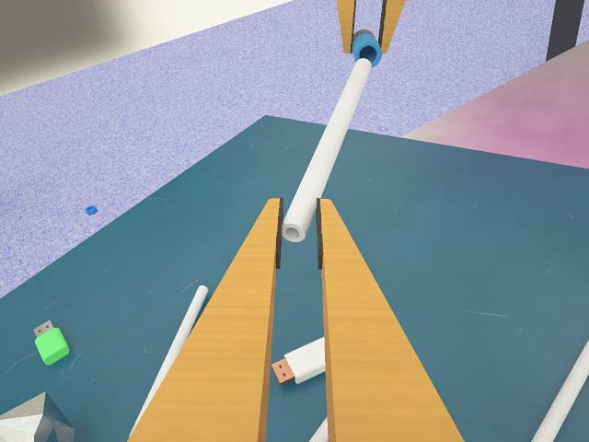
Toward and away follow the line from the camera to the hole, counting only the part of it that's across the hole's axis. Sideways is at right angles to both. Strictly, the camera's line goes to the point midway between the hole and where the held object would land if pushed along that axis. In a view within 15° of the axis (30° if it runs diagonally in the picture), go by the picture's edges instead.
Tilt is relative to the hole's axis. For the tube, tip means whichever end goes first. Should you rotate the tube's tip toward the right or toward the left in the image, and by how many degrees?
Toward the left, 17°
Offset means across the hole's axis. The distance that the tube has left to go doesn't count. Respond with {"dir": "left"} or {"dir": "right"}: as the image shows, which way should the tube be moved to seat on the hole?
{"dir": "right"}
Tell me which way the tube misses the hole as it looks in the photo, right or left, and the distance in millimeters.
Left, 4 millimeters
